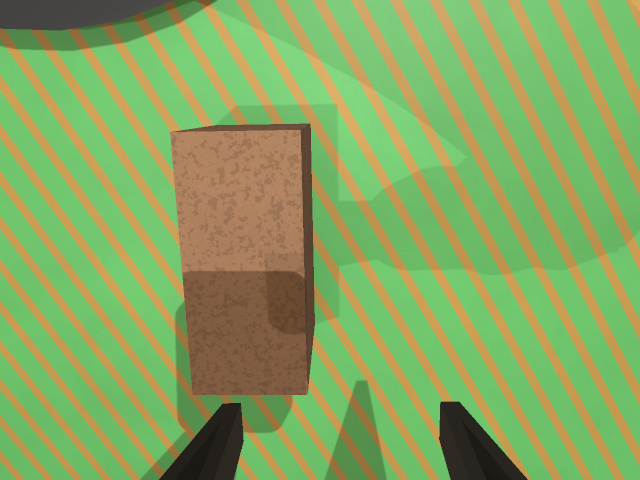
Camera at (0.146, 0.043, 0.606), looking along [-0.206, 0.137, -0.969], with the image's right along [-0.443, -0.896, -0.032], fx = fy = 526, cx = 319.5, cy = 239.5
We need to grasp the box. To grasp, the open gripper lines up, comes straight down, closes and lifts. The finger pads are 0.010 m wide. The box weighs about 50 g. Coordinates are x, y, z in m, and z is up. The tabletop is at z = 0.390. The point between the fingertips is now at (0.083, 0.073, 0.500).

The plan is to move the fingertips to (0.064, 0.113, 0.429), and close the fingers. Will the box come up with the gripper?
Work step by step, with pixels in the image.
Open fingertips: (206, 392) and (325, 391)
Their height above the table: 0.039 m
Way in: clear.
Between the pads: nothing. They close 0.006 m to the side of it.
Answer: No

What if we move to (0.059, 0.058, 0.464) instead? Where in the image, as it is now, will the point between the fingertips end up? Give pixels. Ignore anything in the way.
(417, 399)

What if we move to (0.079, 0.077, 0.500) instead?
(332, 440)

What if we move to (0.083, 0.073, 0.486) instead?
(340, 389)

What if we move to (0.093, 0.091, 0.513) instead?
(238, 450)

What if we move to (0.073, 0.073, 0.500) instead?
(358, 454)

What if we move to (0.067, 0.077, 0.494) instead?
(354, 464)

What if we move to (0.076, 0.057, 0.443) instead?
(392, 321)

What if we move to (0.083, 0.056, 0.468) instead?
(393, 333)
